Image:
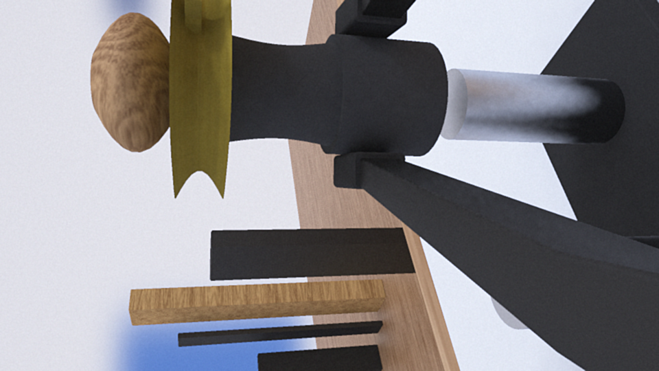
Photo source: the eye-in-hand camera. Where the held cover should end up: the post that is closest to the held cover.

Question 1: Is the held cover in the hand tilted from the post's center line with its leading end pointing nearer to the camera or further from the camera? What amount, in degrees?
0°

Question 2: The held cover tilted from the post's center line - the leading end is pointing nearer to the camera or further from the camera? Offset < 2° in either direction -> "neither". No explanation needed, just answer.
neither

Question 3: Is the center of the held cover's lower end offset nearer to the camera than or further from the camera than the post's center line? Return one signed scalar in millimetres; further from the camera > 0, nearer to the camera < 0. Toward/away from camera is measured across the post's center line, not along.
-3

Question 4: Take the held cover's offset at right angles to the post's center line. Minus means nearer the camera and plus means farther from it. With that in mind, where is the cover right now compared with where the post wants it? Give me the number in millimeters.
-3 mm
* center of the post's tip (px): (449,104)
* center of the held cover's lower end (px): (422,100)
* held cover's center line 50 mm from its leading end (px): (216,88)
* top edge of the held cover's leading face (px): (427,42)
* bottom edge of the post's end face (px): (446,139)
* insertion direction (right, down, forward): [0.97, 0.01, 0.25]
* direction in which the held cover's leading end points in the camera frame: [0.97, 0.01, 0.25]
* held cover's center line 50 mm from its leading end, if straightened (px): (216,89)
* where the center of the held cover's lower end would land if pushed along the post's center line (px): (456,102)
